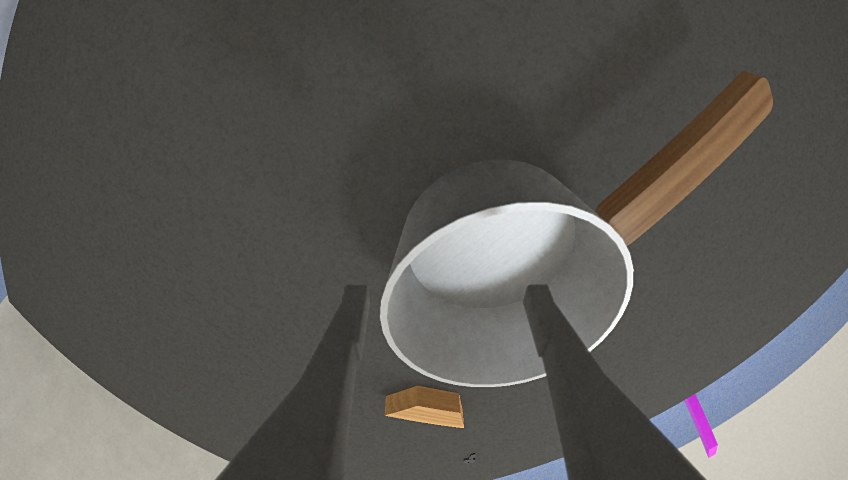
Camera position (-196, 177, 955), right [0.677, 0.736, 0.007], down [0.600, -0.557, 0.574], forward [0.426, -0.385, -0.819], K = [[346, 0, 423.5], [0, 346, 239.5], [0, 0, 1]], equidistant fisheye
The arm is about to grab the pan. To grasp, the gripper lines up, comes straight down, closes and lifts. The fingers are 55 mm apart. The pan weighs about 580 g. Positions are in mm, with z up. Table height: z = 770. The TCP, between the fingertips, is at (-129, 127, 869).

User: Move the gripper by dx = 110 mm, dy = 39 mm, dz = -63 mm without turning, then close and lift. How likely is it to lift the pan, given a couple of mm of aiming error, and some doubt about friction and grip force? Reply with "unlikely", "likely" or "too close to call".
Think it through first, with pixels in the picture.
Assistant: Open fingertips: (559, 284) and (631, 281)
Their height above the table: 36 mm
Way in: clear.
The fingers overlap it by 31 mm from their tips.
Width at the pads: 6 mm
Once gripped, the pads press on it about 5° from head-on.
Weight: about 580 g
Center of mass: (509, 262), 61 mm horizontally from the middle of where it's gripped
The pads can hold that.
Answer: likely

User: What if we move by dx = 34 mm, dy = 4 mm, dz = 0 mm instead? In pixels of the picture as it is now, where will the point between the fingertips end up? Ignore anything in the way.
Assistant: (510, 334)

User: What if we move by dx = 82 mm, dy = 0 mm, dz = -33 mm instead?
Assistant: (538, 328)

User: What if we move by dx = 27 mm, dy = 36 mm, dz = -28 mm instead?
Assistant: (549, 237)

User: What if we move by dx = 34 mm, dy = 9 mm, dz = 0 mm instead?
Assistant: (521, 328)

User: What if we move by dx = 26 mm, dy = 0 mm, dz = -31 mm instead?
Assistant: (480, 276)

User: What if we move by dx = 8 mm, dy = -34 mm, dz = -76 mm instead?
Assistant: (403, 238)

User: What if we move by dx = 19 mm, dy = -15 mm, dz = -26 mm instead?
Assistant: (446, 292)

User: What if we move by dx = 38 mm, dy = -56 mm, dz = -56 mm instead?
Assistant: (412, 309)
